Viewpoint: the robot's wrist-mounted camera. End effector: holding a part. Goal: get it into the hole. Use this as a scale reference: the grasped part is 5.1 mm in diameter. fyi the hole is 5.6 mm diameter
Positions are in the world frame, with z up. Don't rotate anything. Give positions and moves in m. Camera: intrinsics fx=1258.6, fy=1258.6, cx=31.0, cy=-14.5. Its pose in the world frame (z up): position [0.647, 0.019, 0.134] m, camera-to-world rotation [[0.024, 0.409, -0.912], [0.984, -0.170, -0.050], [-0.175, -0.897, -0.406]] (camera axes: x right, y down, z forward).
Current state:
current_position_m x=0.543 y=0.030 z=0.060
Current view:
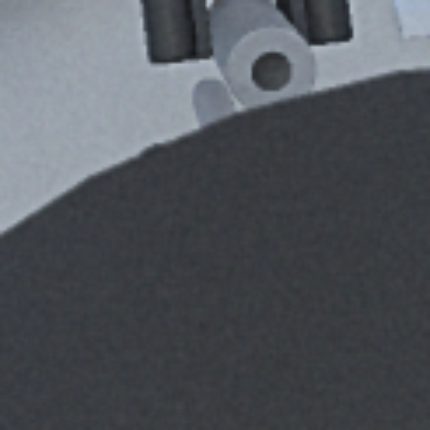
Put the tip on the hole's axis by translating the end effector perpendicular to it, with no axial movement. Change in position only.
x=0.000 y=0.009 z=0.002
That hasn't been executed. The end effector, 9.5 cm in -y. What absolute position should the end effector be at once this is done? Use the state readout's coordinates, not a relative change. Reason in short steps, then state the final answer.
Now at x=0.543 y=0.030 z=0.060
Move by x=0.000 y=-0.095 z=0.000
x: 0.543 + 0.000 = 0.543
y: 0.030 - 0.095 = -0.065
z: 0.060 + 0.000 = 0.060
=> x=0.543 y=-0.065 z=0.060
